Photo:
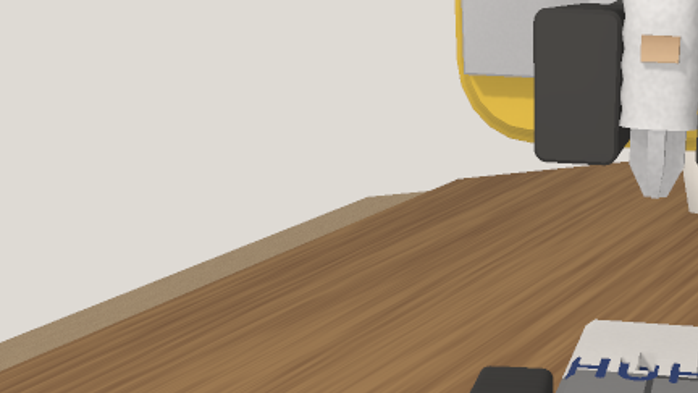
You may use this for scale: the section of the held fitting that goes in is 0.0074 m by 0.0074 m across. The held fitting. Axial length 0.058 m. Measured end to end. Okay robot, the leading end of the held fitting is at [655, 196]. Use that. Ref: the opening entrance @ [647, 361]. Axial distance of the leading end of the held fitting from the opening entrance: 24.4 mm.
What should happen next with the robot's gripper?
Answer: It's lined up and straight, so push it straight in.

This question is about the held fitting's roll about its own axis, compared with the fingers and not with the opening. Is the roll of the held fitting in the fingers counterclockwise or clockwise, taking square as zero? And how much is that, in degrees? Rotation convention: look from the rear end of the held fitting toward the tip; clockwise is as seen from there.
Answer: 0°

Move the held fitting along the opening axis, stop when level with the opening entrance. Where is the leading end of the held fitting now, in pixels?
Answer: [647, 361]

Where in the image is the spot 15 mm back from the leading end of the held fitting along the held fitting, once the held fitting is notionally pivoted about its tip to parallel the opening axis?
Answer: [661, 81]

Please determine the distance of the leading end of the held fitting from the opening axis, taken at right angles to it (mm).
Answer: 0.0
